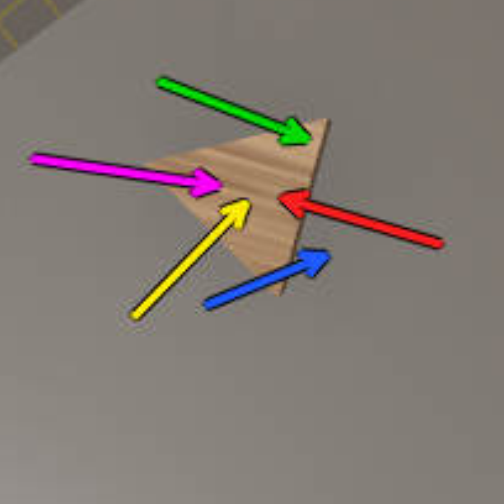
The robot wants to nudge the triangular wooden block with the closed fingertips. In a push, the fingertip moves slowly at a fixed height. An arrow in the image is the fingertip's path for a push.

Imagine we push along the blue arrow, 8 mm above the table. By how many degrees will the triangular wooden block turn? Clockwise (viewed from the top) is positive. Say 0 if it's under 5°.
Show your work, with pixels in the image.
The push goes from (208, 304) to (324, 256).
In the image, it goes mostly right.
The center of mass is at (254, 193).
The push's line passes below the center of mass.
Pushing right, below the center of mass, turns it counterclockwise.
Answer: -46
